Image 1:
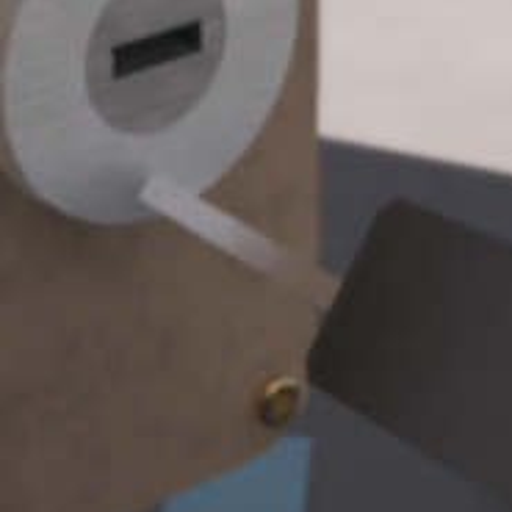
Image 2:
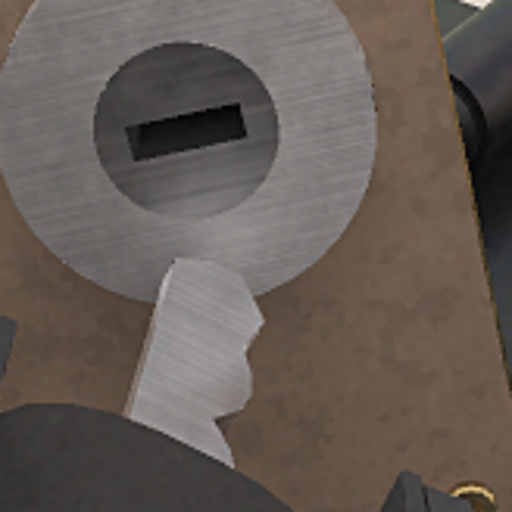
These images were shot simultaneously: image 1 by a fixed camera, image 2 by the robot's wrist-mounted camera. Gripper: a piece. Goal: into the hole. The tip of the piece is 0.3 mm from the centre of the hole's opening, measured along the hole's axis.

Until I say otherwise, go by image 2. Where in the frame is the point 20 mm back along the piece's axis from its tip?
x=195, y=386

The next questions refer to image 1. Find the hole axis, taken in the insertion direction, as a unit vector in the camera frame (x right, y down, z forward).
[-0.78, -0.31, 0.54]

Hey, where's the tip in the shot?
x=158, y=193

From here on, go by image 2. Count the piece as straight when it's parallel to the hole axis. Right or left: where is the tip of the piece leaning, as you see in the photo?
right

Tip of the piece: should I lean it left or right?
Left.

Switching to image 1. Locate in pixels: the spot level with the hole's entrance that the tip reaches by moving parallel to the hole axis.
x=155, y=192

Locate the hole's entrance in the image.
x=157, y=49

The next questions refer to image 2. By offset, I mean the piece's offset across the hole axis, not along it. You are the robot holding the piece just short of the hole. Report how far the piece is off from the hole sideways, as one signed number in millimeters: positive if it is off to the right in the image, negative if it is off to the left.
+3.8 mm

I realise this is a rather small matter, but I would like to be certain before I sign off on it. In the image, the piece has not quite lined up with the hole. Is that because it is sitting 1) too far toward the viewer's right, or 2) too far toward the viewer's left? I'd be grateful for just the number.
1

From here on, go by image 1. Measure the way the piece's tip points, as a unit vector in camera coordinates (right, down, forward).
[-0.73, -0.34, 0.59]

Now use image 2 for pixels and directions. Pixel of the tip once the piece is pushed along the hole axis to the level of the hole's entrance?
x=221, y=278

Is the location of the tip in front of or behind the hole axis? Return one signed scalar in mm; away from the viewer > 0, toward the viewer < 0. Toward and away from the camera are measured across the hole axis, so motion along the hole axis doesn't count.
12.2

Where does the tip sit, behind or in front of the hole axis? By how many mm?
12.2 mm behind

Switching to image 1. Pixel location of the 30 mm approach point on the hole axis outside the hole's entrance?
x=414, y=167

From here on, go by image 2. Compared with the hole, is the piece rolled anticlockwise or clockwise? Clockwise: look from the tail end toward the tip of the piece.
clockwise

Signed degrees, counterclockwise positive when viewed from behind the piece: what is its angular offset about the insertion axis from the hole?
-40.9

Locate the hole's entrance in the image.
x=186, y=132

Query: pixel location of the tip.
x=221, y=279

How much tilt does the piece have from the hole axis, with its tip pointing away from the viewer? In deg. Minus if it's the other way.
-1.5

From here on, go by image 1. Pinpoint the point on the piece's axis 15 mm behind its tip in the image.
x=269, y=258

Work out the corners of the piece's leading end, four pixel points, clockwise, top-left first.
x=155, y=174, x=175, y=186, x=160, y=211, x=140, y=199

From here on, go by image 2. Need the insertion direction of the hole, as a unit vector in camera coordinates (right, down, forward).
[-0.04, -0.45, 0.89]

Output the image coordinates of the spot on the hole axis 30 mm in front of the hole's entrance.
x=169, y=273

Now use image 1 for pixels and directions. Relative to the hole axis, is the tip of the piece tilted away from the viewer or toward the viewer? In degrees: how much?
3.2 degrees away

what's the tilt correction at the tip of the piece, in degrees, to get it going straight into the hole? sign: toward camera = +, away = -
+3.2°
